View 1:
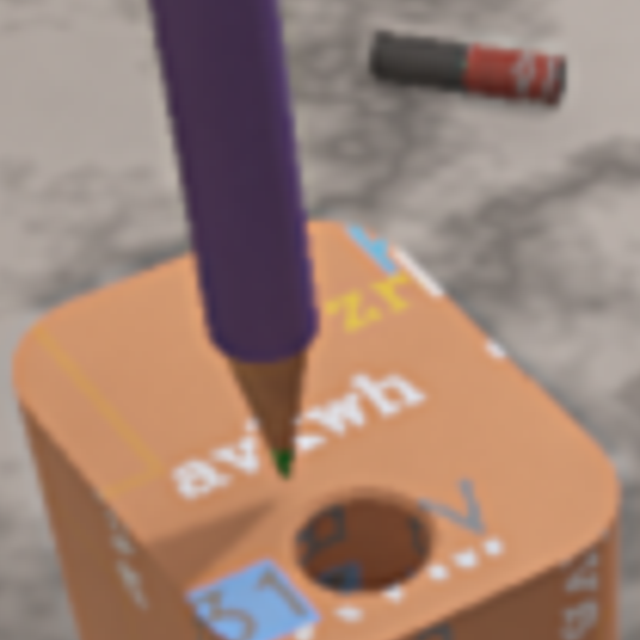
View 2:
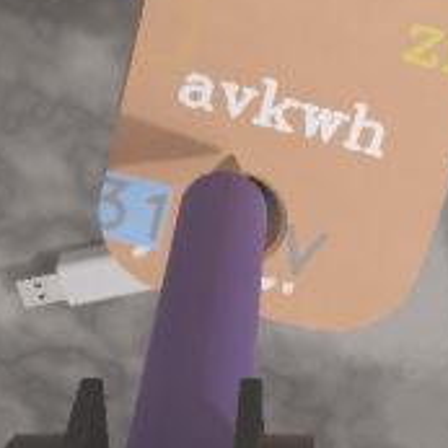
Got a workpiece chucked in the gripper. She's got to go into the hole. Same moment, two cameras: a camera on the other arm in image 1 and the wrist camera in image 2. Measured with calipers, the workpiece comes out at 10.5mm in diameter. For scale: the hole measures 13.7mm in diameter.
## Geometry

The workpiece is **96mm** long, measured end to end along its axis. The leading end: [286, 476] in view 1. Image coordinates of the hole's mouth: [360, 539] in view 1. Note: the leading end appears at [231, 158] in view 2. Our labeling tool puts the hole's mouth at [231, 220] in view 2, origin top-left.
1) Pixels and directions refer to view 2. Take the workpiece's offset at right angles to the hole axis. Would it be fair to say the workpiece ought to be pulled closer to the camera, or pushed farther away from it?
pushed
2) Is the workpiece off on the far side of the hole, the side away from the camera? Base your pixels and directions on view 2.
No
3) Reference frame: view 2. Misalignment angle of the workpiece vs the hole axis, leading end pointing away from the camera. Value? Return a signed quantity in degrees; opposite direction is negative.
1
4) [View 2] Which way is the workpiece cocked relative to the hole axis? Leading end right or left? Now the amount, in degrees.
0°
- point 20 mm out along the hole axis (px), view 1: [340, 363]
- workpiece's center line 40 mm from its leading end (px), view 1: [225, 81]
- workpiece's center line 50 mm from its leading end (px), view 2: [201, 355]
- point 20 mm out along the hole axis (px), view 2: [222, 291]
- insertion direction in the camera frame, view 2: [0.00, -0.48, 0.88]
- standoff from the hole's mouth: 2.0 mm
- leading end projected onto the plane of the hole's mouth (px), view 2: [232, 152]
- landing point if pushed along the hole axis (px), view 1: [288, 493]
